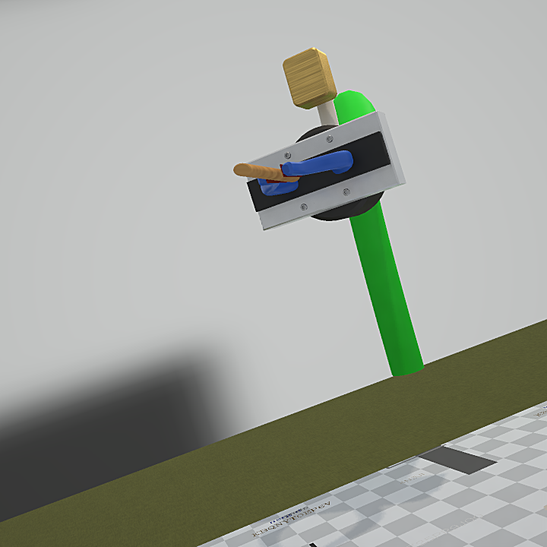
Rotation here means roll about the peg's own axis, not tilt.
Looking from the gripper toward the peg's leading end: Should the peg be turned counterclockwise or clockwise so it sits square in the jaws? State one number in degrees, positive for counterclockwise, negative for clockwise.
-19

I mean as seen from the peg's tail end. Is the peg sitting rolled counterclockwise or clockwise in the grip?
counterclockwise

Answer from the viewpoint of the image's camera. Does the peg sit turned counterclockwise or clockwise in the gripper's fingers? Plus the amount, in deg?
19° clockwise

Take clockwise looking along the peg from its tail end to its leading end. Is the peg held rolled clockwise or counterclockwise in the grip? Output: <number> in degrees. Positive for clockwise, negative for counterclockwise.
-19
